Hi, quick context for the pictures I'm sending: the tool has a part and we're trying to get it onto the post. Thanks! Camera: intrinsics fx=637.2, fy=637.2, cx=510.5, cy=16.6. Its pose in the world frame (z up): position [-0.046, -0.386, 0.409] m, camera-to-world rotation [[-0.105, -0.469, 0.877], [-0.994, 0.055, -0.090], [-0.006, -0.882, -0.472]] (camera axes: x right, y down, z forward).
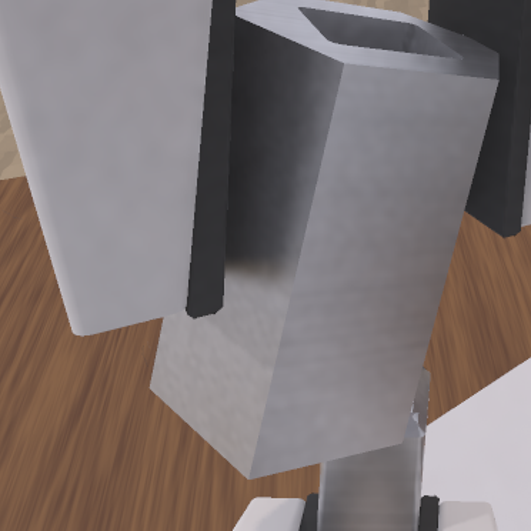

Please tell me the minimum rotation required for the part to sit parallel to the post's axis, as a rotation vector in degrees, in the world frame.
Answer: [-9, 3, 4]
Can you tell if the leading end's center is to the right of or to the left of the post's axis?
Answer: Left
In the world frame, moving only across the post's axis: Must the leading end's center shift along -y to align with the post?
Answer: Yes
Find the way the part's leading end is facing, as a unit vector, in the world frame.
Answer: [-0.30, 0.29, -0.91]
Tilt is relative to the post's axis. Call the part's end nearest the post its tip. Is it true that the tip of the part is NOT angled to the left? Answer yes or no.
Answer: no
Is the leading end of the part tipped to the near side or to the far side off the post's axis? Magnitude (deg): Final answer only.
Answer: 4° to the far side
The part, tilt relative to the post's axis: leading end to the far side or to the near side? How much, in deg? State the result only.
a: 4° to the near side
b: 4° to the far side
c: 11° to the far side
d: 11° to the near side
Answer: b
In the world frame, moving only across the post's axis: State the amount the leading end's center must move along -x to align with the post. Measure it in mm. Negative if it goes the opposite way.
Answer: -10
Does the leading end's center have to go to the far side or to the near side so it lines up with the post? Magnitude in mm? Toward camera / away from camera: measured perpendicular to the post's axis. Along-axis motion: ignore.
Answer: 11 mm to the far side
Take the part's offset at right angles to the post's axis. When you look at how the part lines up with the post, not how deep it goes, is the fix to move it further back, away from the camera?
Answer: Yes
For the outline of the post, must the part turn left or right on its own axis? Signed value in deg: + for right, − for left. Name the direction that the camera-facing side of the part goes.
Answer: -27
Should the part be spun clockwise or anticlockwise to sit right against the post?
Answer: clockwise
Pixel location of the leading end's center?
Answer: (299, 368)
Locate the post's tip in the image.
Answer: (381, 387)
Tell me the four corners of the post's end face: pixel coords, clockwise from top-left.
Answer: (348, 360), (423, 362), (418, 417), (333, 414)
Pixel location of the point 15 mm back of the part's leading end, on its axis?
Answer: (340, 193)
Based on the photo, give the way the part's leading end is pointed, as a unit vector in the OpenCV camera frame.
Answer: [-0.25, 0.96, 0.14]
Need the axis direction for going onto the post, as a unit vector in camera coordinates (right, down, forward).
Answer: [-0.09, 0.99, 0.11]
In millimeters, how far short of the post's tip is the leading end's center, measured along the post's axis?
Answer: 10 mm
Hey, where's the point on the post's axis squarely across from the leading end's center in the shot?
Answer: (388, 292)
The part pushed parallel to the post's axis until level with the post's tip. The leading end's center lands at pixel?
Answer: (292, 483)
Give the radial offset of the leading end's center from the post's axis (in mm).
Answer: 13
